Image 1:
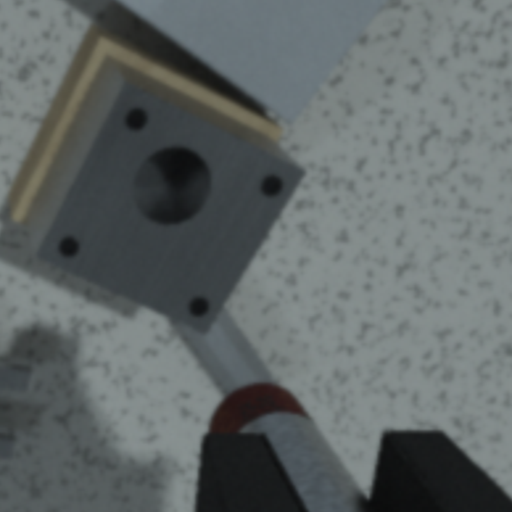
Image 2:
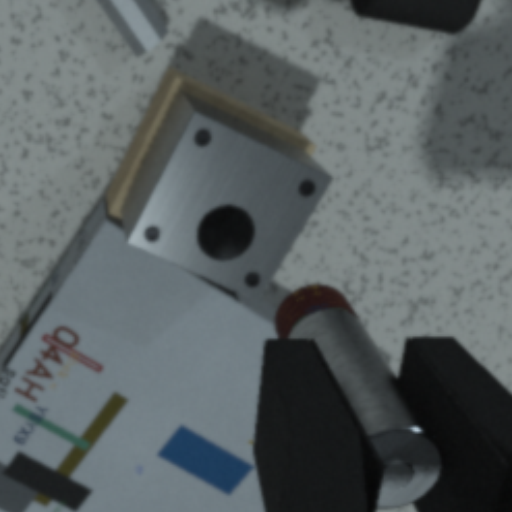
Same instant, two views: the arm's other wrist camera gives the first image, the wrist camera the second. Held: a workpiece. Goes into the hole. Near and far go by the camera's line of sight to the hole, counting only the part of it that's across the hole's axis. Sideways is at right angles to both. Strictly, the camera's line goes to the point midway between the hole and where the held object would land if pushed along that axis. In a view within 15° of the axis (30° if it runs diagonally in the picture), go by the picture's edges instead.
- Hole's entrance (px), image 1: [172, 186]
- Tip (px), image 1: [255, 425]
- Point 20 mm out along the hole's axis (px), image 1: [189, 213]
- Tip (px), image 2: [312, 318]
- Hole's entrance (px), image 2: [225, 233]
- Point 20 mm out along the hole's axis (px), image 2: [237, 256]
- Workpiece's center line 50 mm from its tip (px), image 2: [393, 471]
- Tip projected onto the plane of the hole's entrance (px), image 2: [234, 192]
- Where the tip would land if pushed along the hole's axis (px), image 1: [160, 241]
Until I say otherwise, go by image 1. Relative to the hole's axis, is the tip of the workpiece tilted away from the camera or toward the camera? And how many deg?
Can't tell exactly from this view: somewhere between 23 degrees toward and 6 degrees away. I'd look again from closer, or from another side.
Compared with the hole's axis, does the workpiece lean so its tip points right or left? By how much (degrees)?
Hard to tell from this view: somewhere between 15 degrees left and 13 degrees right. A closer look or another angle would help.
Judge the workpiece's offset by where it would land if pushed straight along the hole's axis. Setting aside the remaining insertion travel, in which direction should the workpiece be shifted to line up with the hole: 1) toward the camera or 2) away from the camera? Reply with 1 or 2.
1
